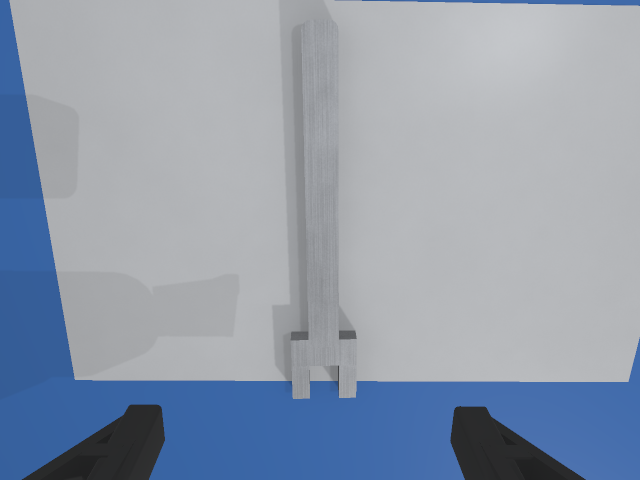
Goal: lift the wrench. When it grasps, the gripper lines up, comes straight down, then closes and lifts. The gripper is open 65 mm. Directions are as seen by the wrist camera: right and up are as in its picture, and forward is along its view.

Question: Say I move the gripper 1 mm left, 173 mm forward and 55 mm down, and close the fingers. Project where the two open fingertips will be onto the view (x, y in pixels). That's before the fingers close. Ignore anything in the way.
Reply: [258, 402] and [368, 403]

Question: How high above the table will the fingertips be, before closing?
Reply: 7 mm

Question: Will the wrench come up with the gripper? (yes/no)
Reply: no

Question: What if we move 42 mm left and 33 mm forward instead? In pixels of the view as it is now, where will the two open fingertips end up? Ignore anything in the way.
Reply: [59, 379] and [280, 381]
